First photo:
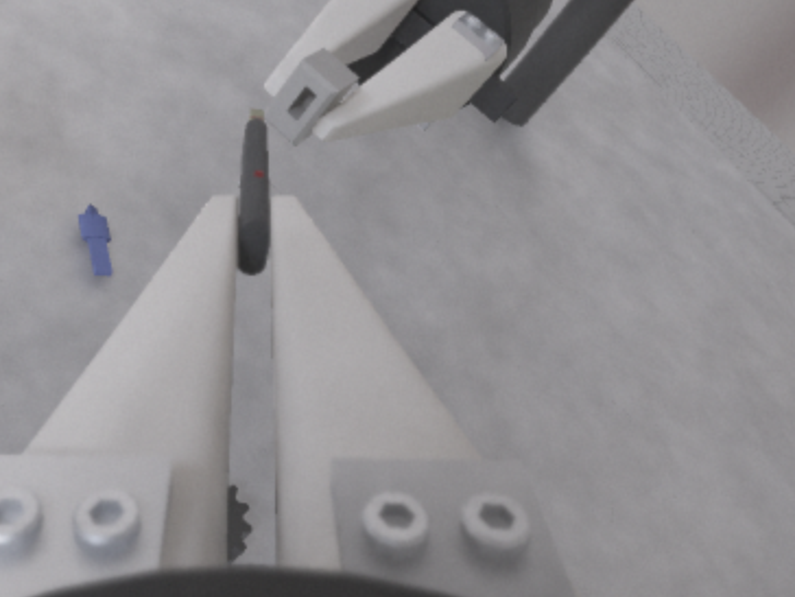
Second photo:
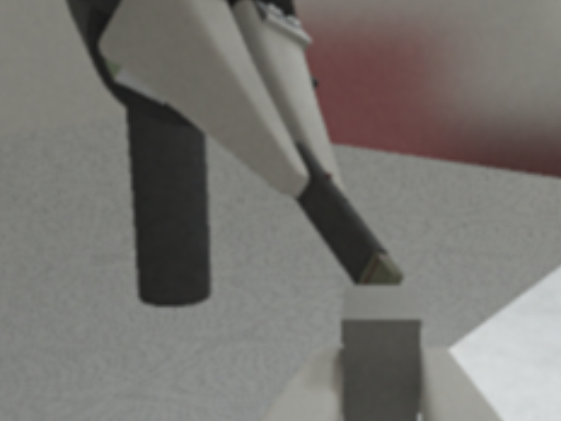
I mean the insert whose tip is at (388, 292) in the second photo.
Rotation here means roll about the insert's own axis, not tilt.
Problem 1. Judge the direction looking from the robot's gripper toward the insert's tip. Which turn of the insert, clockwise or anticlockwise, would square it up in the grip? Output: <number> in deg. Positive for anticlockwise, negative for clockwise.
8.1

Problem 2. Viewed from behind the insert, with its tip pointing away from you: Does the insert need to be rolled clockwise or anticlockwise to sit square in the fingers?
anticlockwise

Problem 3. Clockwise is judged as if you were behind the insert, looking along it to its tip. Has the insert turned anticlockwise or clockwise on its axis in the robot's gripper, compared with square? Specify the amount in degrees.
clockwise, 8.1°
